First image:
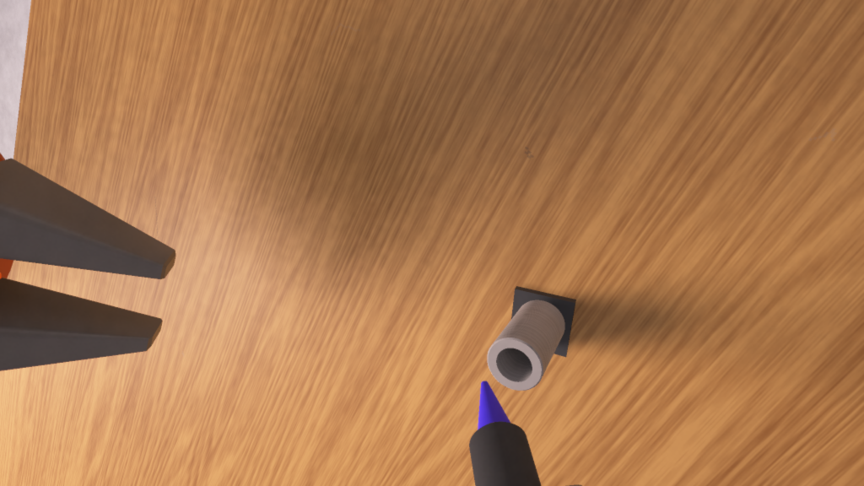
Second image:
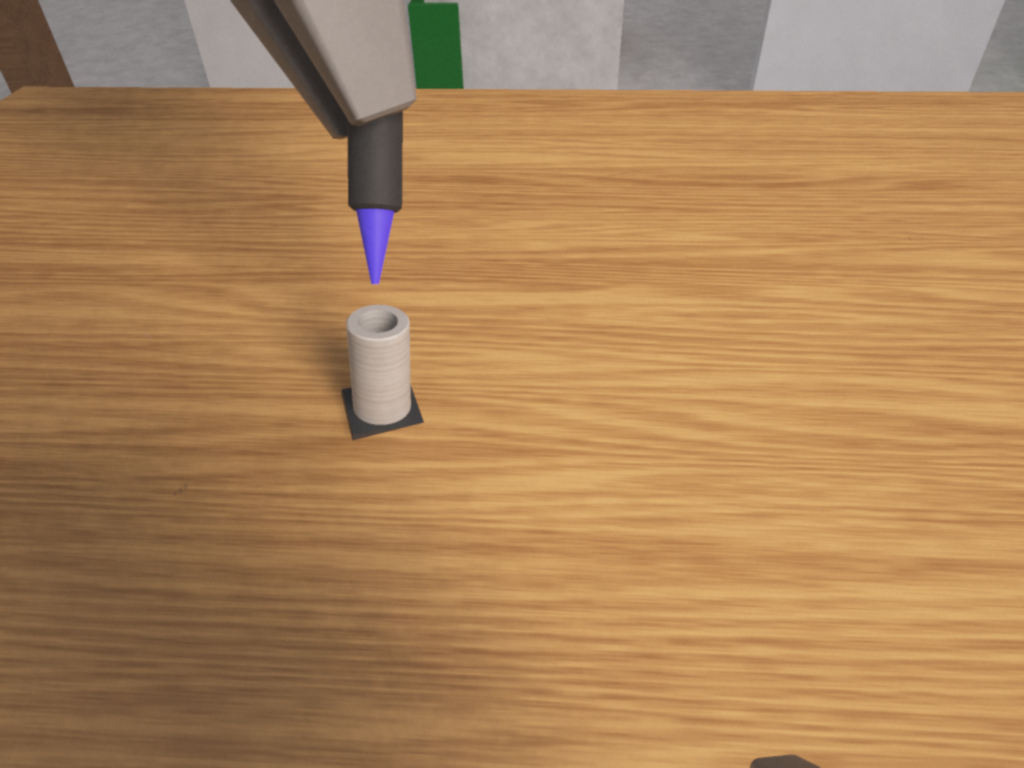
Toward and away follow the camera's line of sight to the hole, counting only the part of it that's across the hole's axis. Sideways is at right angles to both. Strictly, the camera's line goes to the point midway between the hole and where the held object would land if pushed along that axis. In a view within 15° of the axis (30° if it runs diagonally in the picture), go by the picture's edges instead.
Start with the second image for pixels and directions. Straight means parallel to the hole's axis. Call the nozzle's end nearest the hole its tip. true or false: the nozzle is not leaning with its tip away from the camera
true

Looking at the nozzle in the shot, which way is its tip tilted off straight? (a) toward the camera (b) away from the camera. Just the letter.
a

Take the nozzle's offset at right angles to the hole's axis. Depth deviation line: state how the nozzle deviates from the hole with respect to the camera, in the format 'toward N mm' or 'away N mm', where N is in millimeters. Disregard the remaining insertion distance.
toward 3.7 mm

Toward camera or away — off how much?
3.7 mm toward the camera.

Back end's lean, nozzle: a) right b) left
a

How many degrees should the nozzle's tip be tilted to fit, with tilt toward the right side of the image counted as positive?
3°
